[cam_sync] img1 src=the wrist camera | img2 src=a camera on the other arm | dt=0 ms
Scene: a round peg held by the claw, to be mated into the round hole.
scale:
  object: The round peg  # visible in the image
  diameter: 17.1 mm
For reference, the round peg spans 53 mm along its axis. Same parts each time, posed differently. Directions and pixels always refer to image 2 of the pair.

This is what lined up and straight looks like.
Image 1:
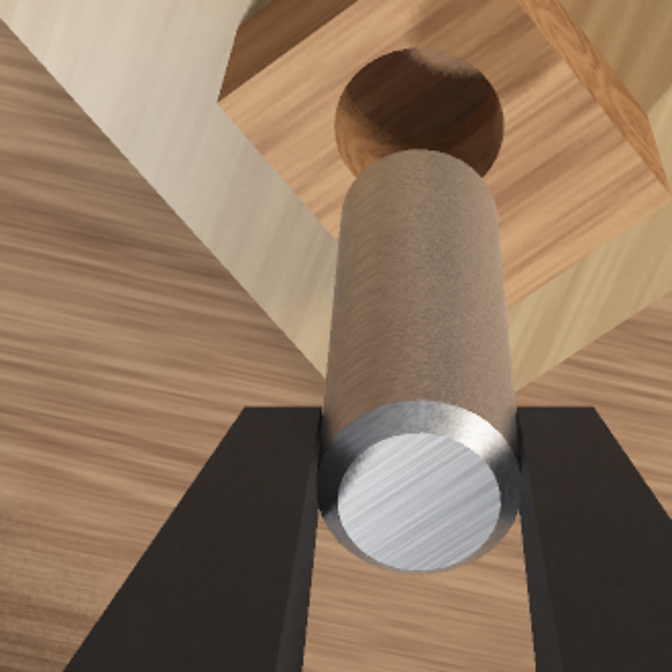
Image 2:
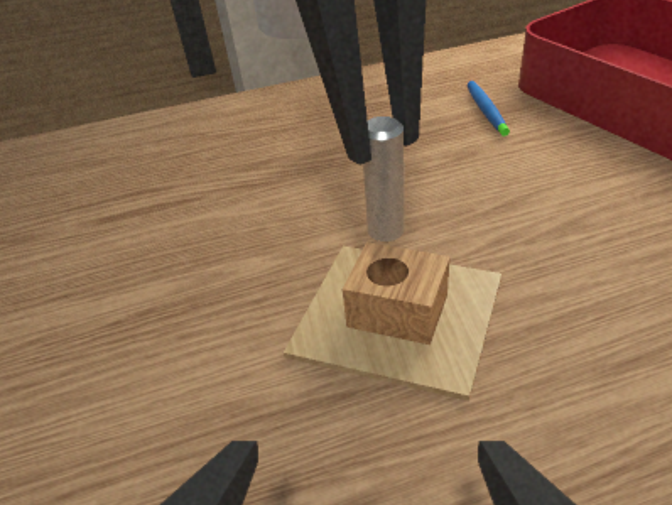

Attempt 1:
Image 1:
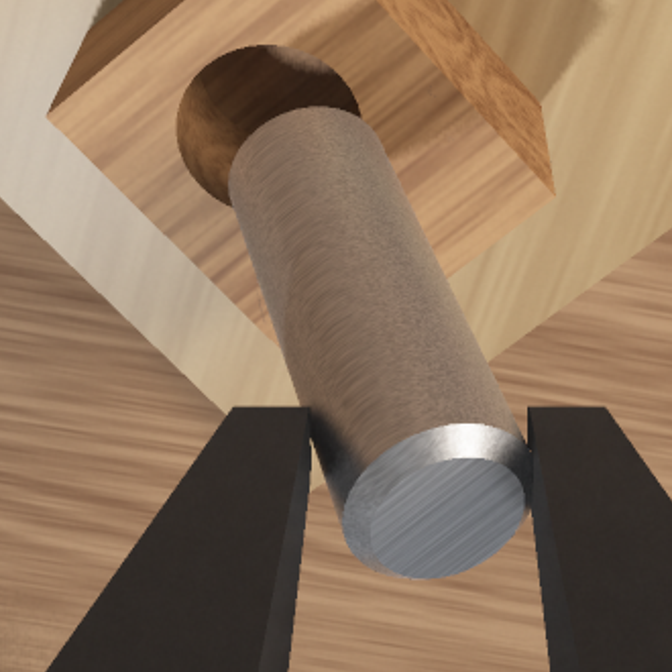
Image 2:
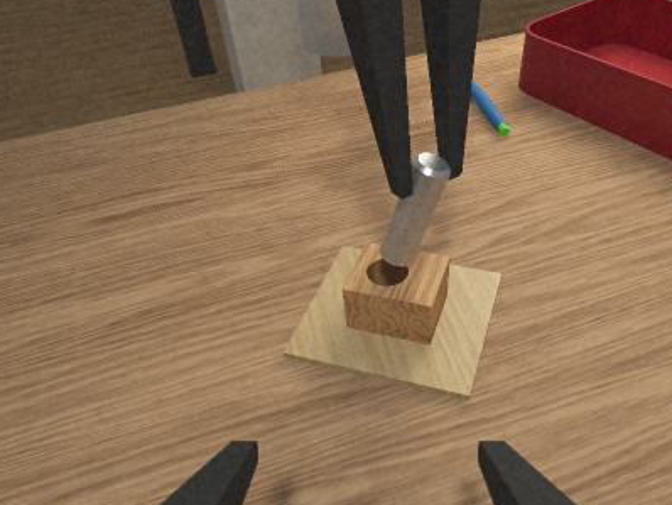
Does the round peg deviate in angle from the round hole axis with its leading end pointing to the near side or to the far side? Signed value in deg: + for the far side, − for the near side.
0

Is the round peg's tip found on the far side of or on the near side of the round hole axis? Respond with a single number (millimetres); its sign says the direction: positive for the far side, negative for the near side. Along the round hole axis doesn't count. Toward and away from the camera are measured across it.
1.7
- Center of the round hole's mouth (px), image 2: [387, 271]

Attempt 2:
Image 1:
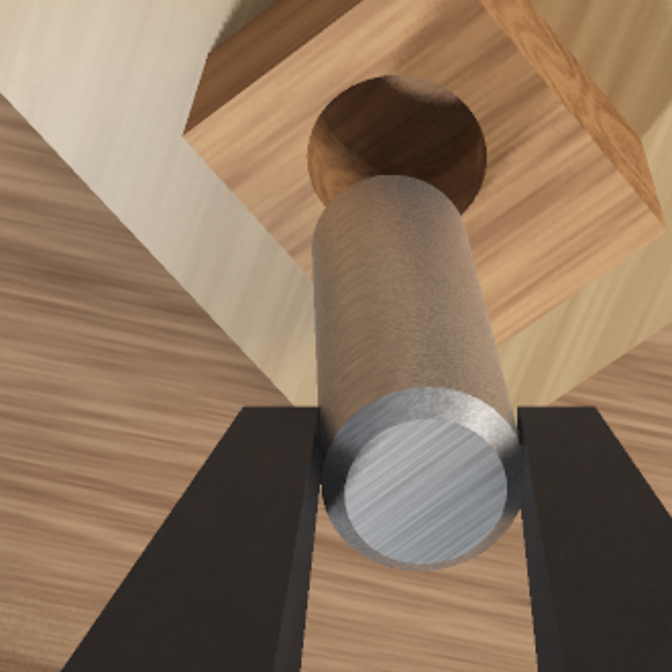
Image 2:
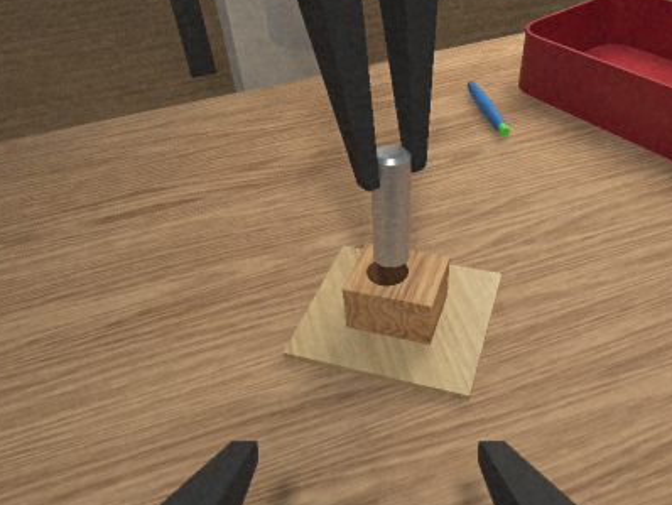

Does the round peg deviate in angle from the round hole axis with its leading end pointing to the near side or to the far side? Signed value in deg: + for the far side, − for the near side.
-6

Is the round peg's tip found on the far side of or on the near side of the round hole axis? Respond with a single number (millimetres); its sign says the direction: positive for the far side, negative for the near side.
-4.5
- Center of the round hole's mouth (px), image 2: [387, 271]

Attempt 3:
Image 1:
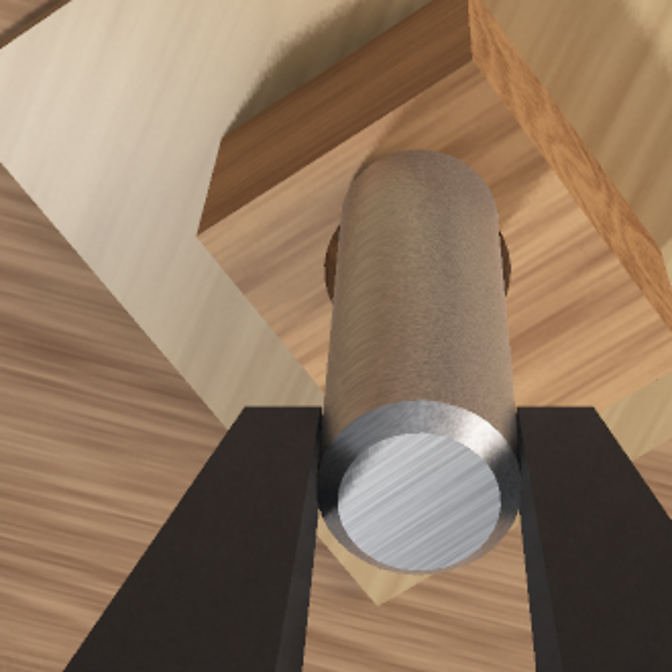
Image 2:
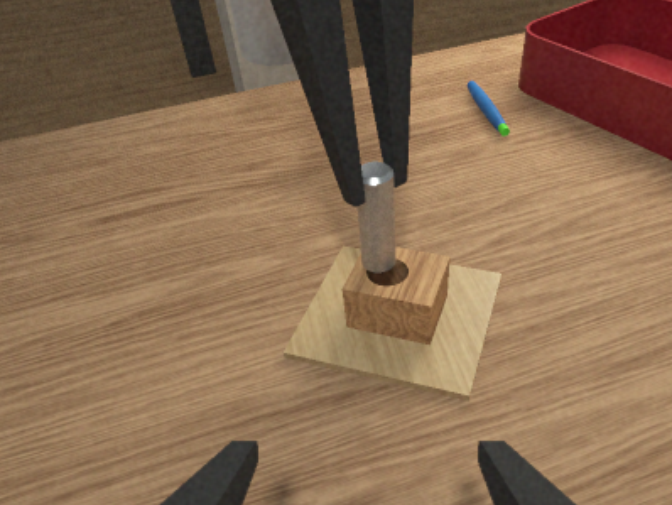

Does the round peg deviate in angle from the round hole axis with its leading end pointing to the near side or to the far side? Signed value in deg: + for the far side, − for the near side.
0

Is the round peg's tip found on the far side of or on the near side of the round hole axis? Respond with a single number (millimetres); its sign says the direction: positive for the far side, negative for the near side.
5.9
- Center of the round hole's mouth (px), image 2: [387, 271]
